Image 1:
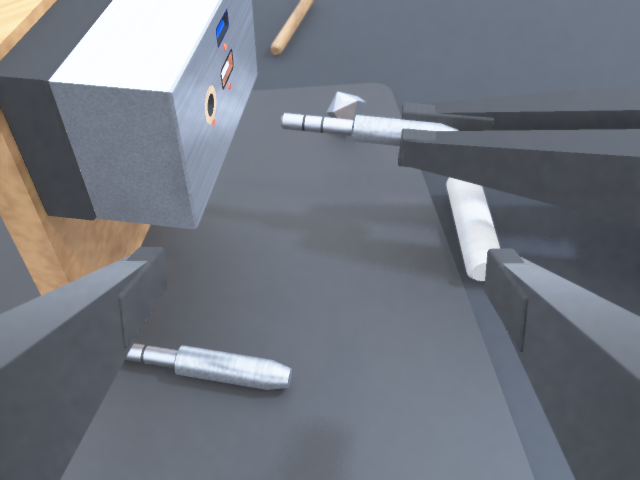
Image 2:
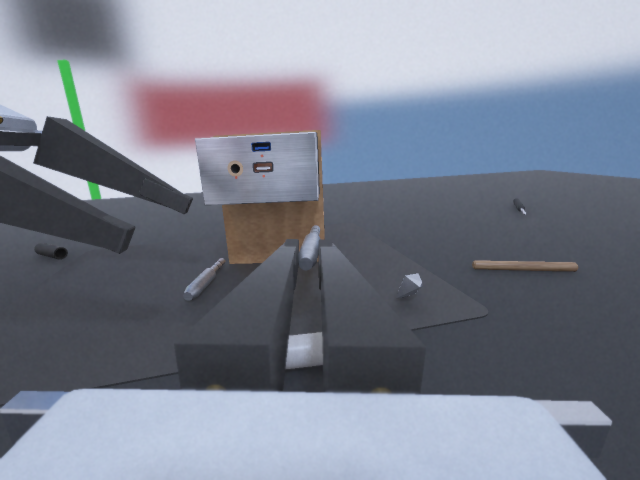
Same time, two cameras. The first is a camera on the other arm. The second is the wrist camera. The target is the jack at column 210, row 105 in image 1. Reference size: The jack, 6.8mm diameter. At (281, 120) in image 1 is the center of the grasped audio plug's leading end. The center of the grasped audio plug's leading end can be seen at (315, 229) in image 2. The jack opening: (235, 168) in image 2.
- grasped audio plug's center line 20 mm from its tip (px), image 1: (330, 125)
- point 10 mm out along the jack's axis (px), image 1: (243, 108)
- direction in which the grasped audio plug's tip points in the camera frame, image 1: [-0.98, -0.13, 0.14]
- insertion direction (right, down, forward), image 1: [-0.99, -0.11, 0.09]
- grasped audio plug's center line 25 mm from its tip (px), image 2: (313, 239)
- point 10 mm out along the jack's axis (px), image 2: (231, 169)
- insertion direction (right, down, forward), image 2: [0.05, -0.28, 0.96]
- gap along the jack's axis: 9.2 mm
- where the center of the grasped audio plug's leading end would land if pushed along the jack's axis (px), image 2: (316, 226)
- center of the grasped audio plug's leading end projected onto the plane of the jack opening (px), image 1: (259, 118)
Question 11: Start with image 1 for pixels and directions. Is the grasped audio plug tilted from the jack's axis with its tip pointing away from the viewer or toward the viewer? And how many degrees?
away, 2.8°
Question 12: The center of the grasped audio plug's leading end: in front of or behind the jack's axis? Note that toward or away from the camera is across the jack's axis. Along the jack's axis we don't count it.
behind
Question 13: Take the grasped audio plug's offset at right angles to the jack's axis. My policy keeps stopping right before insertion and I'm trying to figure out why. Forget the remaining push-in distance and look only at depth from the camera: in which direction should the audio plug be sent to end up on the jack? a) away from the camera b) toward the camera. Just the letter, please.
b
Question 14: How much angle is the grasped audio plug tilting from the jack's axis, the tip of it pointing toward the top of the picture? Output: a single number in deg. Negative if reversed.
+0.5
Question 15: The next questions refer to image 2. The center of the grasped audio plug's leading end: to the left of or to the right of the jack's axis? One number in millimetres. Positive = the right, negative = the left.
+58.0
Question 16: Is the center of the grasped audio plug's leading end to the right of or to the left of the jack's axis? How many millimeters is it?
right, 58.0 mm
